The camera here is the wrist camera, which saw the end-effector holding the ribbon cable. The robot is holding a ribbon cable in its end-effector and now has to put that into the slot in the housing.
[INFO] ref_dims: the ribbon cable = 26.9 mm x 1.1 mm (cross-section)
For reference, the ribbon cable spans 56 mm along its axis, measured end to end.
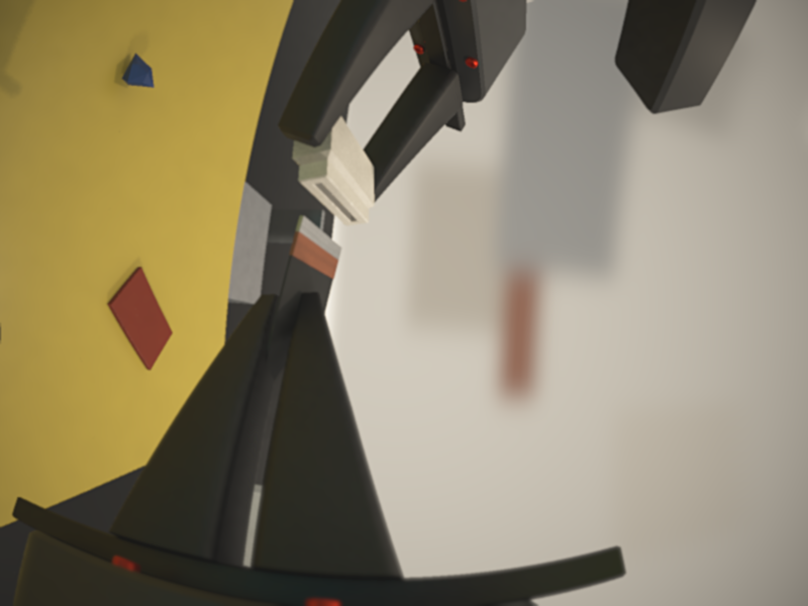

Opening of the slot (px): (337, 204)
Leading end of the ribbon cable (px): (323, 233)
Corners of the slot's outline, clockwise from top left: (313, 184), (321, 183), (357, 221), (350, 222)
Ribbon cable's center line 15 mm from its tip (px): (309, 286)
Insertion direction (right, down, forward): [-0.04, -0.99, 0.17]
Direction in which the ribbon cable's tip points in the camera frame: [0.22, -0.97, 0.10]
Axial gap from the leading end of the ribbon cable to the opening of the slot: 0.0106 m
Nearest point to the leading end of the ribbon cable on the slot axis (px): (337, 238)
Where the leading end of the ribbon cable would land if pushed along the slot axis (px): (324, 198)
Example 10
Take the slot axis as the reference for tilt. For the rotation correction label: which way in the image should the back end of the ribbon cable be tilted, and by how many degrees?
Right, 13.6°
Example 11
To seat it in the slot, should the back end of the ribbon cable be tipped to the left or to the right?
right
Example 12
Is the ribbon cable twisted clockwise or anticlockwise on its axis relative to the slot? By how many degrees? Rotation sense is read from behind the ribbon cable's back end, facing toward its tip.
Clockwise, 1.8°
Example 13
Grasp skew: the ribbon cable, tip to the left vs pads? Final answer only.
No
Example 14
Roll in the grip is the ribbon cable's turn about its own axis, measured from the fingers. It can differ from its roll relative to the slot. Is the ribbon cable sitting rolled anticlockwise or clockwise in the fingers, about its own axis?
Anticlockwise
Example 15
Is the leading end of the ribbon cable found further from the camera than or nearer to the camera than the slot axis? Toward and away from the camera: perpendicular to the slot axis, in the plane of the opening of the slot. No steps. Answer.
Nearer
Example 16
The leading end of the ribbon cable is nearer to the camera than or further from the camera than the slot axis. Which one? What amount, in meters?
Nearer, 0.0040 m
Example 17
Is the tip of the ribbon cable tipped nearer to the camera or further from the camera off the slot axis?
Nearer
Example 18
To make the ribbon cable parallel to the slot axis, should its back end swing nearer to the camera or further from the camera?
Nearer
